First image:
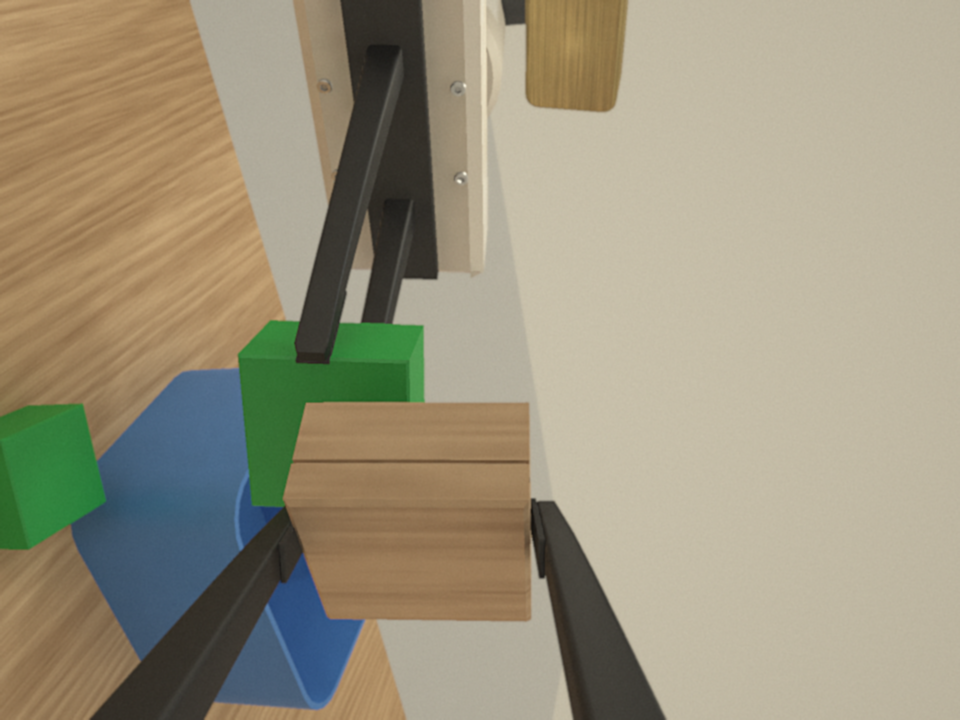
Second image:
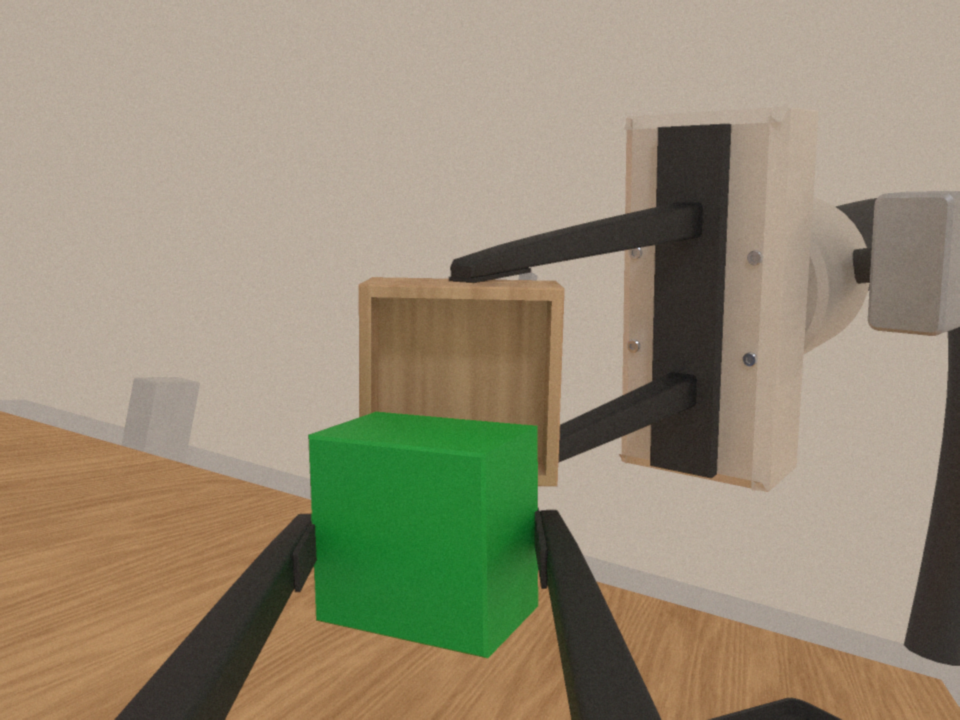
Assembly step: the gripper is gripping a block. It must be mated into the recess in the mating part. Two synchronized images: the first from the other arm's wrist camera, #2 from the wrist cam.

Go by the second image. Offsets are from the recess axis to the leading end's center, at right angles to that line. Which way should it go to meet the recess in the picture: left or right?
Right
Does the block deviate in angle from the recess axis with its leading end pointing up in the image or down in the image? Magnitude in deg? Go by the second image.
Down, 1°
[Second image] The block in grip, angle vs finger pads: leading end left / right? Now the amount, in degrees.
Right, 25°
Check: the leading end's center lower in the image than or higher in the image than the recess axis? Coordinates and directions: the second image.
Lower
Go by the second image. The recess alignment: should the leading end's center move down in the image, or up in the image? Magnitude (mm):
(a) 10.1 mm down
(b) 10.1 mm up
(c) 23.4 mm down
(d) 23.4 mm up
d
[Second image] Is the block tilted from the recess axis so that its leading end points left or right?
Right
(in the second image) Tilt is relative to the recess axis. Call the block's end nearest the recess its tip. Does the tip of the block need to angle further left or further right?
Further left
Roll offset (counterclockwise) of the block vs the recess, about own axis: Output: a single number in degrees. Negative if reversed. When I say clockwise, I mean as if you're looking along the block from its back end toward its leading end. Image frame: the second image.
2
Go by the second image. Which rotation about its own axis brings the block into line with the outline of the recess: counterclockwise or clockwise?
Clockwise
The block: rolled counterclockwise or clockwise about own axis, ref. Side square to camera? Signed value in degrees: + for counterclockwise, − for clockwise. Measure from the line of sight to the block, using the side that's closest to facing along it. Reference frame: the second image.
-34
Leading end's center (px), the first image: (326, 437)
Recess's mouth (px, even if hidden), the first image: (427, 468)
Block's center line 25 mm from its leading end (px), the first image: (350, 393)
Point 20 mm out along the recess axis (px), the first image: (435, 398)
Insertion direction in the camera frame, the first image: [-0.04, 0.72, -0.69]
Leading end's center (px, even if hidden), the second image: (456, 505)
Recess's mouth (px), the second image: (459, 387)
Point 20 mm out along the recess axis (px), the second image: (456, 408)
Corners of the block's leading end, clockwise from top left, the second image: (380, 413), (535, 427), (536, 601), (385, 573)
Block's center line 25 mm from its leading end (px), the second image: (393, 543)
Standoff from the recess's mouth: 8.8 mm
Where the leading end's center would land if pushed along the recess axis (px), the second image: (457, 491)
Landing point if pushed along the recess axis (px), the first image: (319, 469)
